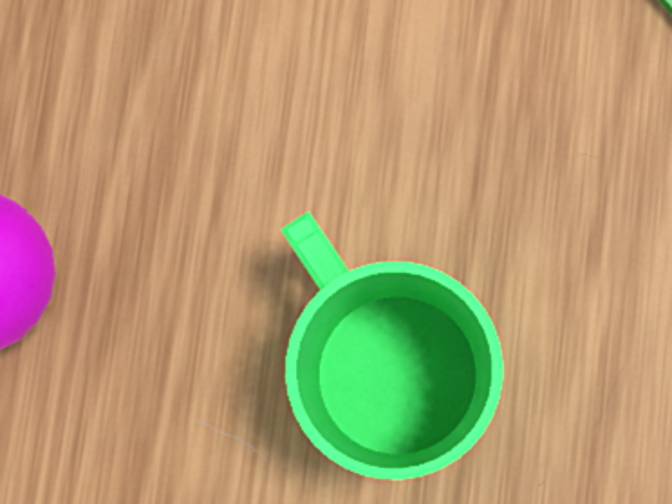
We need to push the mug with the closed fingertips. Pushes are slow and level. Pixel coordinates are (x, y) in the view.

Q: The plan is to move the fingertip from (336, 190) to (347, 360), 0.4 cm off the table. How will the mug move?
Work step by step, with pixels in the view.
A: In the view, it goes mostly down.
The center of mass is at (387, 359).
The push's line passes left of the center of mass.
Pushing down, left of the center of mass, turns it counterclockwise.
Answer: It slides, and turns counterclockwise by about 45° (seen from above).
